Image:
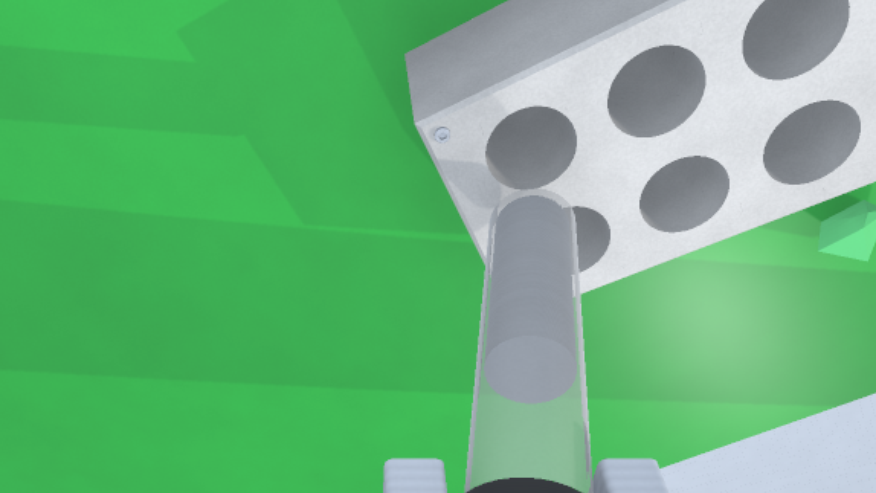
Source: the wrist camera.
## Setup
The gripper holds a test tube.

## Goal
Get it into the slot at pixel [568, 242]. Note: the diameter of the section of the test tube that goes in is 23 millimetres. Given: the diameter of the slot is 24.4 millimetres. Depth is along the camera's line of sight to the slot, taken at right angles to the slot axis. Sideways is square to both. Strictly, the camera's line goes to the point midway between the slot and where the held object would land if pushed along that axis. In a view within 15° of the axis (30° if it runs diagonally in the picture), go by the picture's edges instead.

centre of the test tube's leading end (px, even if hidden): (532, 224)
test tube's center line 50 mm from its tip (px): (530, 340)
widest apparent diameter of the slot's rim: 86 px
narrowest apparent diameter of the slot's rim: 66 px
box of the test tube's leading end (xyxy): [493, 190, 571, 255]
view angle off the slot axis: 36°
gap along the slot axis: 10.5 mm
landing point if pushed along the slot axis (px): (525, 204)
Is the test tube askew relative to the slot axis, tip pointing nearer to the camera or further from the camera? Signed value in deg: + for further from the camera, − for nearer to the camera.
+5
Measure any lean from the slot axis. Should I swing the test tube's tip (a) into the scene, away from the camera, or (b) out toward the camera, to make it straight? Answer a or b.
b
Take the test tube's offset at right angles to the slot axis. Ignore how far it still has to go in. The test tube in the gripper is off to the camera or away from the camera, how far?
To the camera, 17.8 mm.
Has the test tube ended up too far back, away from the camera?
No
